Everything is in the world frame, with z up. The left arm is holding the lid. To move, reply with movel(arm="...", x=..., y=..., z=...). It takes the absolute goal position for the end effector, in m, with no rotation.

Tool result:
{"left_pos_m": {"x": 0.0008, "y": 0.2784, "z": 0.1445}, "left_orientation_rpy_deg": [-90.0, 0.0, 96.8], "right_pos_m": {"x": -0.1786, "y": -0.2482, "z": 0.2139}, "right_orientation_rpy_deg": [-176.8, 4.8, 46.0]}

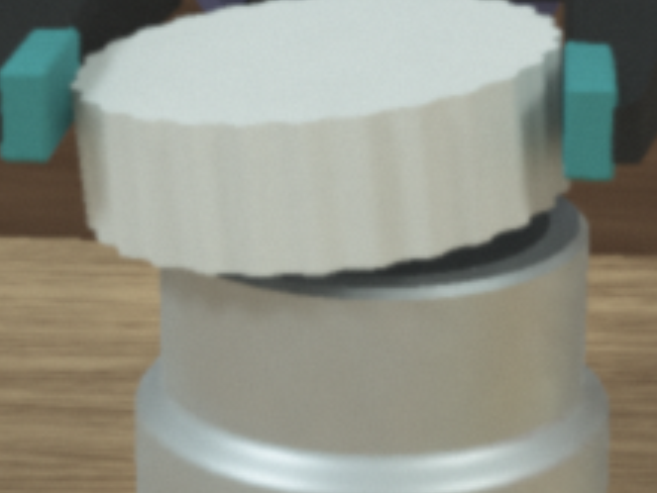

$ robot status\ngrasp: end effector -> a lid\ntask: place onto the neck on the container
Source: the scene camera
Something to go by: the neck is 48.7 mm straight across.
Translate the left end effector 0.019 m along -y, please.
movel(arm="left", x=0.0008, y=0.2594, z=0.1445)

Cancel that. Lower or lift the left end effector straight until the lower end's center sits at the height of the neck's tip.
movel(arm="left", x=0.0008, y=0.2784, z=0.1416)
